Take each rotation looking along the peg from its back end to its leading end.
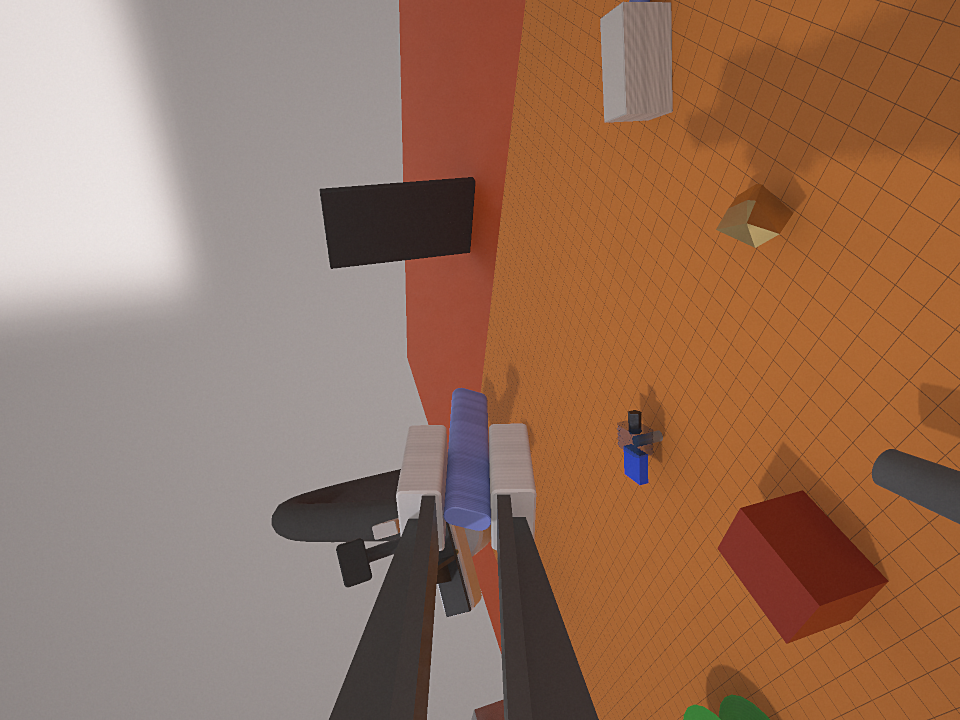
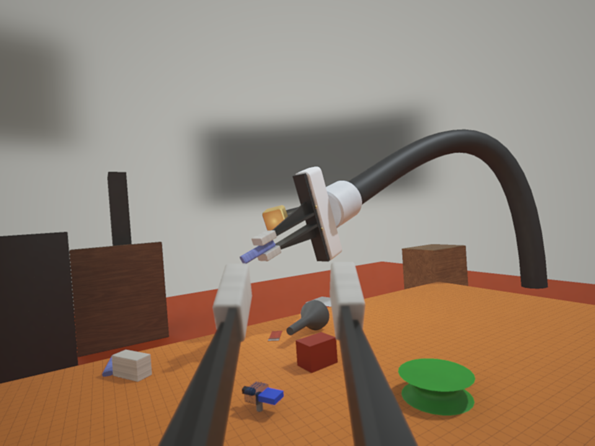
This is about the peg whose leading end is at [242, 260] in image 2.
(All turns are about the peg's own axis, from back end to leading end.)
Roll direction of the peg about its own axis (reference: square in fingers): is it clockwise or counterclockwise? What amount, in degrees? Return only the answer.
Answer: Clockwise, 19 degrees
